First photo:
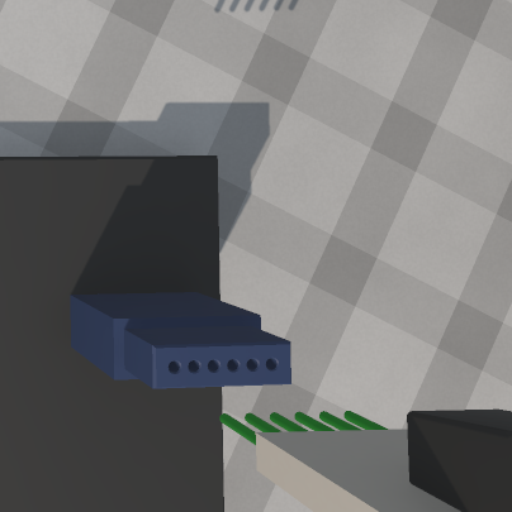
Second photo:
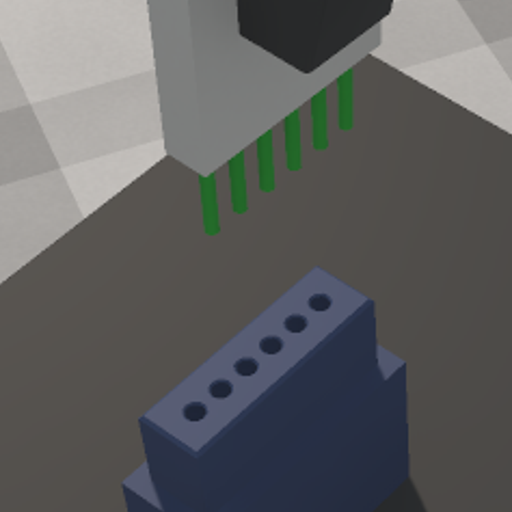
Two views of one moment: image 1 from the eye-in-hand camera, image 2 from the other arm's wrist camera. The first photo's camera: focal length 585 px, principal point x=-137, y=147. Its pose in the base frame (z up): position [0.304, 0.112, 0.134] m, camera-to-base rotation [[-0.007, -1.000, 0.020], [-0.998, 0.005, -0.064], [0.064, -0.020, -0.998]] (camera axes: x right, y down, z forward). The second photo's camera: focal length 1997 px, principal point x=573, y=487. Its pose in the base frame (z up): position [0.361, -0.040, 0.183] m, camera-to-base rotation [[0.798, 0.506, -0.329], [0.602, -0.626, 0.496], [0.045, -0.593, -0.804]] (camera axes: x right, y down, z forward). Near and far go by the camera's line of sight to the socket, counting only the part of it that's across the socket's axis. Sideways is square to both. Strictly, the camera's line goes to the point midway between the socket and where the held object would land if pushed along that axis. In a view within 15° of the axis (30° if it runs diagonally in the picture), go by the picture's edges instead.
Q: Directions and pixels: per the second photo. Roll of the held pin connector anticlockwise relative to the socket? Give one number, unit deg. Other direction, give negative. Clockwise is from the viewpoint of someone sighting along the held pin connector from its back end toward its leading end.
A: 0
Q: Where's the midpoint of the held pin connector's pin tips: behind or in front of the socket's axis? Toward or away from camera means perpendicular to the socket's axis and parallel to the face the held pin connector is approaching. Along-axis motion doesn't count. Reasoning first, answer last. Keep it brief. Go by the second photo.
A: The second photo: leading end at x=280, y=176, socket at x=259, y=355
The first photo: leading end at x=286, y=416, socket at x=223, y=365
Let g be the gap along the axis, d the offset away from the second photo's camera, and s the offset to the right in the second photo
s ≈ 3.8 mm
In the second photo it looks 15.5 mm out along the axis: 0.65 g + 0.76 d - 0.01 s = 15.5
In the first photo it looks 2.3 mm across the axis (down is positive): 0.96 d - 0.26 s = 2.3
Solving: g = 19.9 mm, d = 3.4 mm
Final answer: behind
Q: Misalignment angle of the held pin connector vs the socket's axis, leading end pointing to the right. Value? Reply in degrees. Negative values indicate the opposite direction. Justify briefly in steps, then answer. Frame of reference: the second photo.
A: Leading end at x=280, y=176
10 mm back along its center line: x=275, y=89
If it were straight, that would be at x=272, y=91
The difference has a component of 3.8 px to the right
At about 11.95 px/mm, that's 3.8 / 11.95 = 0.3 mm
Its back end leans asin(0.3 / 10) = 2° that way, so its leading end points to the left
Final answer: -2
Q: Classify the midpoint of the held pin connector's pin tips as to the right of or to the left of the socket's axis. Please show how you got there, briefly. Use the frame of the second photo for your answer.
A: Leading end at x=280, y=176, socket at x=259, y=355
Gap along the axis ≈ 20.0 mm
Pushed straight in, it lands at x=295, y=324
Its miss has a component of 40.2 px to the right
Scale that way ≈ 10.54 px/mm
Offset = 40.2 / 10.54 = 3.8 mm
Final answer: right
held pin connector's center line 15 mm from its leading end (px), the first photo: x=388, y=474
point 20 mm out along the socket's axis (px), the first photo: x=322, y=416
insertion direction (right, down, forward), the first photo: [-0.06, 0.02, 1.00]
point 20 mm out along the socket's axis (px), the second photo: x=240, y=207
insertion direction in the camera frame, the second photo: [-0.04, 0.59, 0.80]
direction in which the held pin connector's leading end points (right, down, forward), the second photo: [-0.07, 0.60, 0.79]
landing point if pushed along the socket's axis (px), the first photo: x=195, y=365
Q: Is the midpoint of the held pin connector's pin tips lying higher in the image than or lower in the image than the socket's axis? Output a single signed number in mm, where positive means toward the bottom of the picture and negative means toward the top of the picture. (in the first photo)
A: 2.4
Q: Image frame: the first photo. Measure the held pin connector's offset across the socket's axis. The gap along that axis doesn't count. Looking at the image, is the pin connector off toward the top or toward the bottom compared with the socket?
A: It's off toward the bottom of the image.
